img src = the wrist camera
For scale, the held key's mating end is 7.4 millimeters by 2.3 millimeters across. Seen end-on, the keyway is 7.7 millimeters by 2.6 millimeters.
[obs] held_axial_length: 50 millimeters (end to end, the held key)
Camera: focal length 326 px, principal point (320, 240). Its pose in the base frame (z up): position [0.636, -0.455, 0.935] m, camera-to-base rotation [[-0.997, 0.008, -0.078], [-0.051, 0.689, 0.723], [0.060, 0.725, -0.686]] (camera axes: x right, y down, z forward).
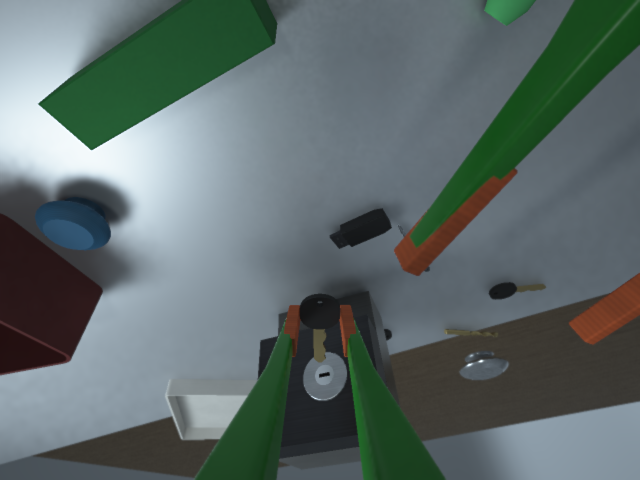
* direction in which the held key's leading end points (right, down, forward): [0.00, 0.88, 0.47]
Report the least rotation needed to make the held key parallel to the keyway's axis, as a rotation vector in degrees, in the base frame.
[-18, -8, 21]
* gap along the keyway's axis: 0.0247 m
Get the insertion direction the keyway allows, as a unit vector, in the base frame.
[-0.40, 0.92, 0.00]
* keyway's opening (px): (324, 374)
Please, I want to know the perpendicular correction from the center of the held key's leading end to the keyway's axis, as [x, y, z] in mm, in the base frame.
[5.6, 2.5, -1.0]
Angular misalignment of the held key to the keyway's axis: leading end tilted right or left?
left
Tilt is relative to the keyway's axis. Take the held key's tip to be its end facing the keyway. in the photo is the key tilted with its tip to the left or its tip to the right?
left
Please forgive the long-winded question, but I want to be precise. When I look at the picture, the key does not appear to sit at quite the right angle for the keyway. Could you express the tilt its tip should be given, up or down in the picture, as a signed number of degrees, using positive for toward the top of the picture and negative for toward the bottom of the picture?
+20°
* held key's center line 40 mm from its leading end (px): (319, 309)
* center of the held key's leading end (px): (319, 360)
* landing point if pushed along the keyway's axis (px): (333, 374)
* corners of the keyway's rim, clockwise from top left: (319, 373), (329, 371), (329, 375), (319, 377)
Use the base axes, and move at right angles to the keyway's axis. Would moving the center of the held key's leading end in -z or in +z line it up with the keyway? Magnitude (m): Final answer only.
-z, 0.0010 m
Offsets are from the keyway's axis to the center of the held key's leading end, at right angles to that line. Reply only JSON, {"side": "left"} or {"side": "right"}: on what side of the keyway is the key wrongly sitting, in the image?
{"side": "right"}
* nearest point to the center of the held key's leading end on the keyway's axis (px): (310, 361)
